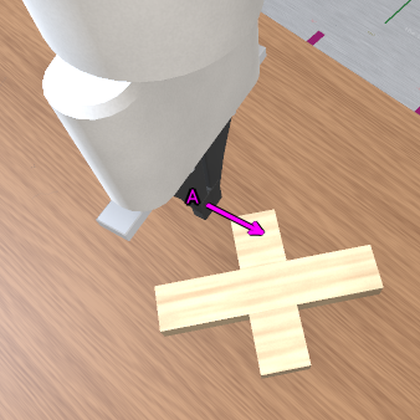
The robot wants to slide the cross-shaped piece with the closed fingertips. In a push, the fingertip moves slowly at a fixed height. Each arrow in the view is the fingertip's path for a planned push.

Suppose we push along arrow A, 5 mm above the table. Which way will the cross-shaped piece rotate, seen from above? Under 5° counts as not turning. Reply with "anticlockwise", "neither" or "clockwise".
clockwise
